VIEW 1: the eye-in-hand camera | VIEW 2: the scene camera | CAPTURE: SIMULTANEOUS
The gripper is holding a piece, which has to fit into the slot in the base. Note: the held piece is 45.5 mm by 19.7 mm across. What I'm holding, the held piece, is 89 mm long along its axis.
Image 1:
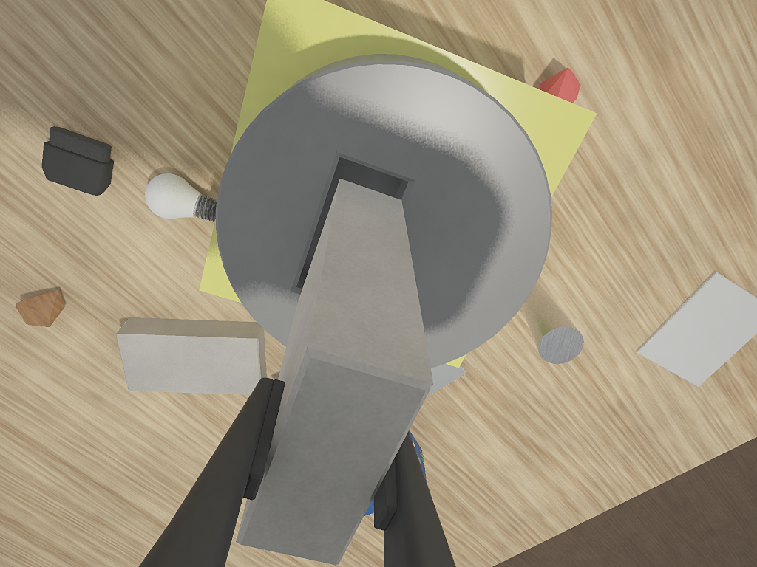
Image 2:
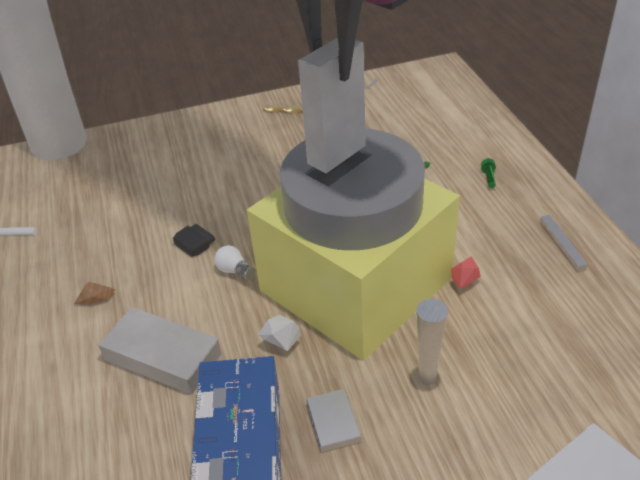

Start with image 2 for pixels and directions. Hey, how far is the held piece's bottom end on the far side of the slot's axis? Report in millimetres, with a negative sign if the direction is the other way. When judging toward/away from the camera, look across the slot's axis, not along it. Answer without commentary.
-1.0
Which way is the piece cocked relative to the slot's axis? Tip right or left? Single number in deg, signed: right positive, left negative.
0.1
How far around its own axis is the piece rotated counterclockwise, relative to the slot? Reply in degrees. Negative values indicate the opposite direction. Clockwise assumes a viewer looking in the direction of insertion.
0.0
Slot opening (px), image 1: (349, 238)
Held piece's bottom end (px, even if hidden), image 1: (347, 253)
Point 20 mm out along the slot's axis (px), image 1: (347, 264)
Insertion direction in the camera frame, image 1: [-0.01, -0.46, 0.89]
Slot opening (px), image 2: (338, 164)
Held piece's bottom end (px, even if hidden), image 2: (336, 155)
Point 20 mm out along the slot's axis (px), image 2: (337, 143)
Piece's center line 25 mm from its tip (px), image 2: (335, 128)
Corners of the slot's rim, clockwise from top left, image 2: (306, 173), (348, 144), (370, 154), (328, 185)
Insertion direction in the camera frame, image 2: [0.06, 0.73, 0.68]
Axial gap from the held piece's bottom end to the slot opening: 9.1 mm
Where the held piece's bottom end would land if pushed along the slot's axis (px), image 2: (337, 164)
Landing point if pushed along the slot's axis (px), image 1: (348, 242)
